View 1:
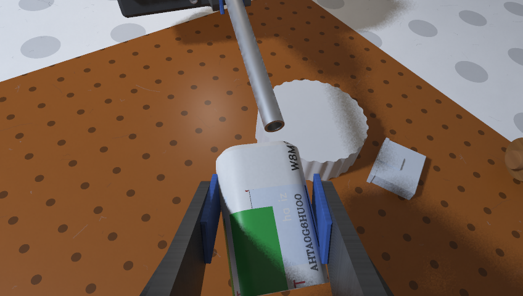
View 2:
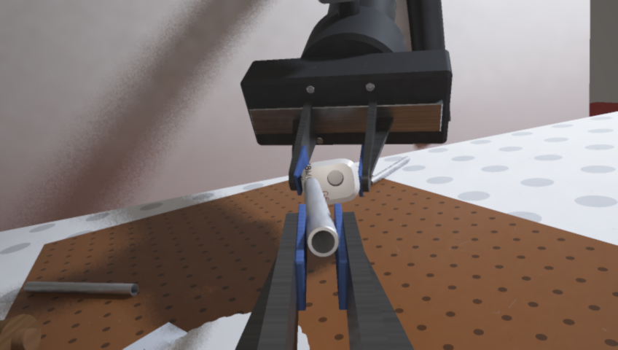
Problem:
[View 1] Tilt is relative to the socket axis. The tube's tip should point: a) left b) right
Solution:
a
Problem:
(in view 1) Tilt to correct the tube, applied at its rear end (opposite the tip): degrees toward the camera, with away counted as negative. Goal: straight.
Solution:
4°
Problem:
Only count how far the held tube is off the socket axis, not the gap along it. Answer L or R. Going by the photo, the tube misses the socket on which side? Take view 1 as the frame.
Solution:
R
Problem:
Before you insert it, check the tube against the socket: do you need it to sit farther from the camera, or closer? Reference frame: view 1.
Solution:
Closer
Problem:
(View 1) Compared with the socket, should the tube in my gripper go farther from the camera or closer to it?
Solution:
It should go closer to the camera.
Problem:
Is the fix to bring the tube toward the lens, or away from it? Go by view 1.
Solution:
Toward the lens, 3.9 mm.
